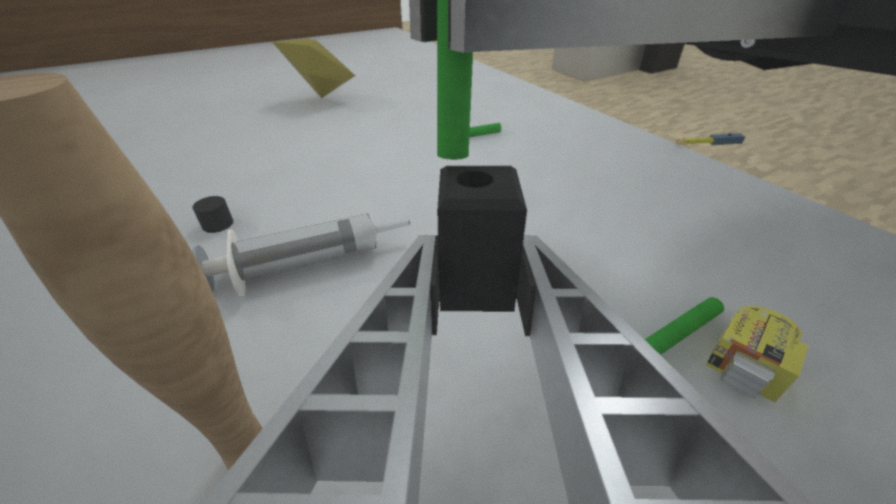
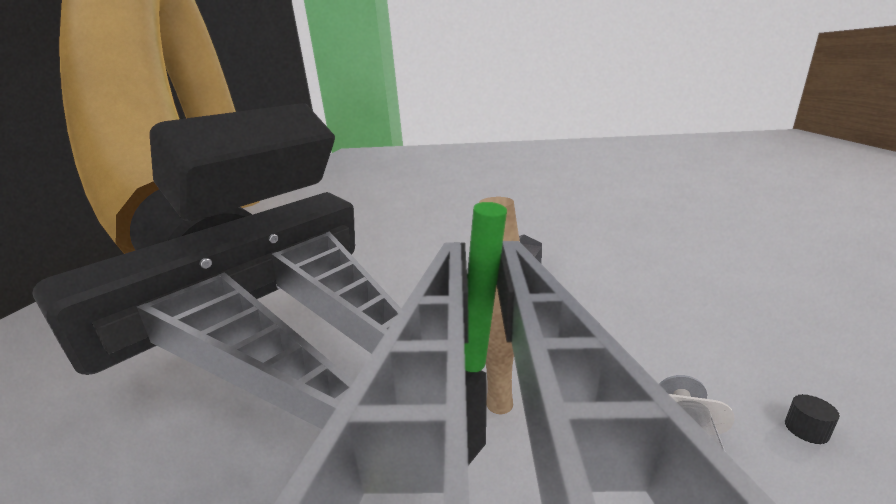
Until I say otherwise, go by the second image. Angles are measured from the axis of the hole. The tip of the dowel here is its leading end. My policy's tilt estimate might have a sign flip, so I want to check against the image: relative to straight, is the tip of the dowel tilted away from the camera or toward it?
The tip is tilted away from the camera.
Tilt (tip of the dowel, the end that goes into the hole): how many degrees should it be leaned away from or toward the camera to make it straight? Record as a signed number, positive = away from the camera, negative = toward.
-6°
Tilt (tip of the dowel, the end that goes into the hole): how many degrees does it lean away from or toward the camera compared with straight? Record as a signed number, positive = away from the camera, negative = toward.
6°
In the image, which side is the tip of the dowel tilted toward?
Left
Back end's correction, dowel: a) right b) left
b
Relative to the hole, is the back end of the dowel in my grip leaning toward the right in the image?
Yes
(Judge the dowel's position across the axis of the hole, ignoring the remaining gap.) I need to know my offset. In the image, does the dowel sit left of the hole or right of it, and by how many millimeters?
Right of it, 9.0 mm
